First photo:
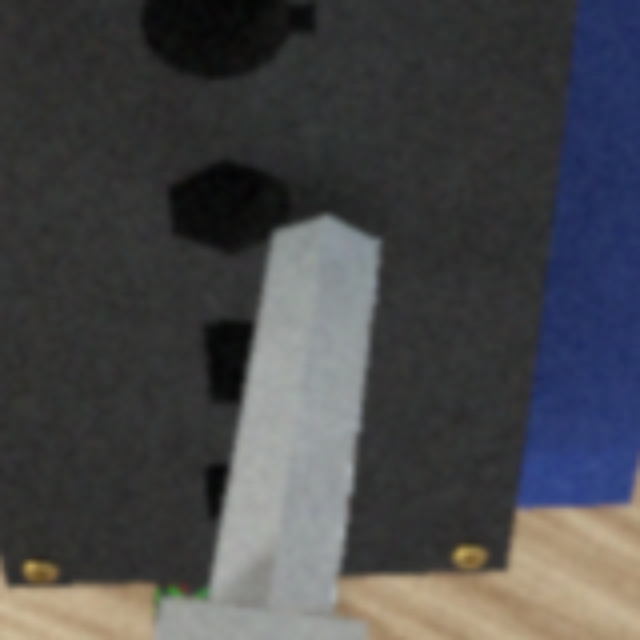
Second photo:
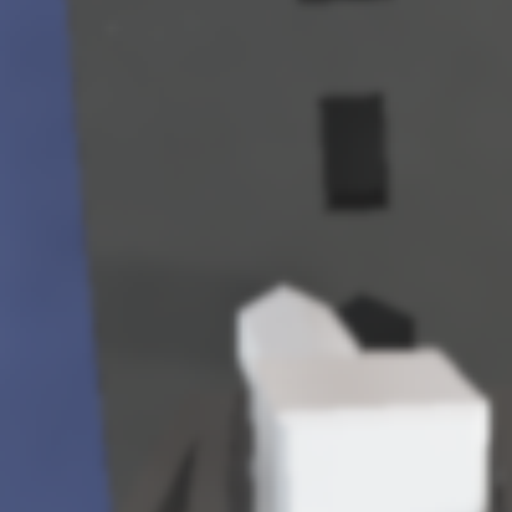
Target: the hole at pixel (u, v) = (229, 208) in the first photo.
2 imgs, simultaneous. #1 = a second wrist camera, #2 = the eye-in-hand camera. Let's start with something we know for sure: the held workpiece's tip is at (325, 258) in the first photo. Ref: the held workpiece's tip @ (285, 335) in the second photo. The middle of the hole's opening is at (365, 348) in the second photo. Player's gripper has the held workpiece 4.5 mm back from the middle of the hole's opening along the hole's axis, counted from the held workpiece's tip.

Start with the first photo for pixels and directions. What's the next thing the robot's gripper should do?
Tilt the held workpiece's rear end 8 degrees right, pivoting on its tip. Roll it 3 degrees counterclockwise, as seen from its rear end. Shift the held workpiece 9.5 mm left and 3.1 mm to the near side. Then push it straight in.
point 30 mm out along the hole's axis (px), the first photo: (230, 438)
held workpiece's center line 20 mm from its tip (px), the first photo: (302, 410)
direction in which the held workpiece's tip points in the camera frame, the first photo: [0.14, -0.83, 0.54]
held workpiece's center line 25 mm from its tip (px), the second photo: (313, 386)
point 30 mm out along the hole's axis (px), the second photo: (370, 416)
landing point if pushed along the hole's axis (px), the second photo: (286, 327)
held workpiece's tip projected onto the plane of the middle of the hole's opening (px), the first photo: (323, 227)
